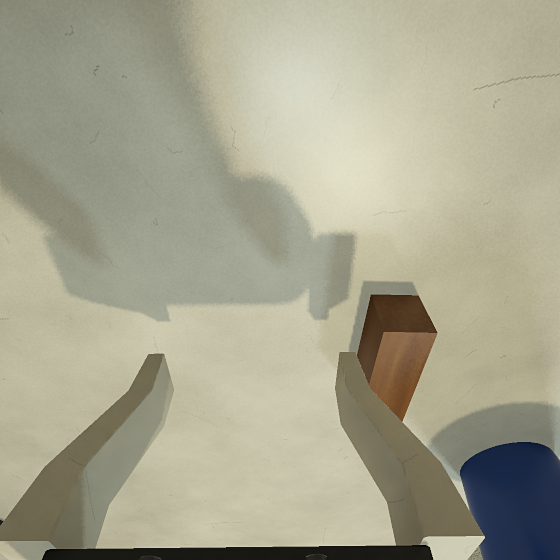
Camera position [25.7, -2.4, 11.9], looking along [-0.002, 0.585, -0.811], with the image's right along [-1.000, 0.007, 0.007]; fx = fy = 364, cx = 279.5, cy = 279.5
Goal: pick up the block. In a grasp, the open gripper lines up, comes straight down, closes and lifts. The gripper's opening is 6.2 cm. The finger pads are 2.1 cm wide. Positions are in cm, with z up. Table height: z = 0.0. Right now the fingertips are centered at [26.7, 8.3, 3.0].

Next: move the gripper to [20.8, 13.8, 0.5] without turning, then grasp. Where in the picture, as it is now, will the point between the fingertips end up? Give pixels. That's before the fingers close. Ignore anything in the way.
[374, 403]

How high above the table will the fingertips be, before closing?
0.5 cm

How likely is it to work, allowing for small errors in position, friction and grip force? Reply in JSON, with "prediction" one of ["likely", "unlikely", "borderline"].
{"prediction": "borderline"}

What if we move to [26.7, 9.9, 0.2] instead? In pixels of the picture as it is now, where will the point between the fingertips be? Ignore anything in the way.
[258, 347]

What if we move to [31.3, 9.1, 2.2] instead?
[138, 371]
